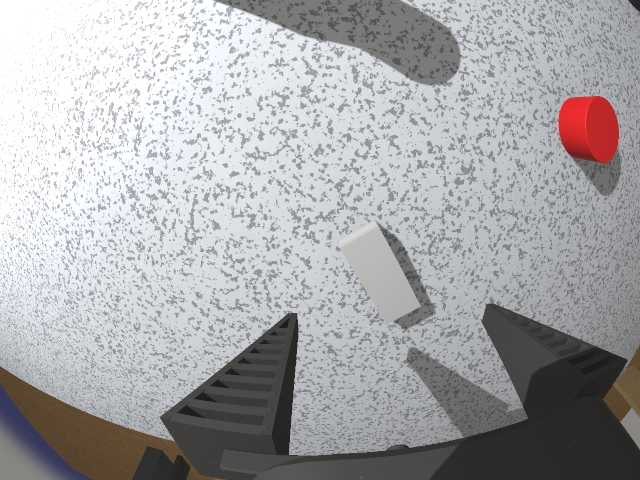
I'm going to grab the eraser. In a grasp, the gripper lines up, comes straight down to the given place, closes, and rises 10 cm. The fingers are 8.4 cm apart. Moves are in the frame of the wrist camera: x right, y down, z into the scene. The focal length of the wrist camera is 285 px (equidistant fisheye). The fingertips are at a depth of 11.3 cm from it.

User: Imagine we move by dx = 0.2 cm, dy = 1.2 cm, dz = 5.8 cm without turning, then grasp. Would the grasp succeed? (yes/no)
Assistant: no
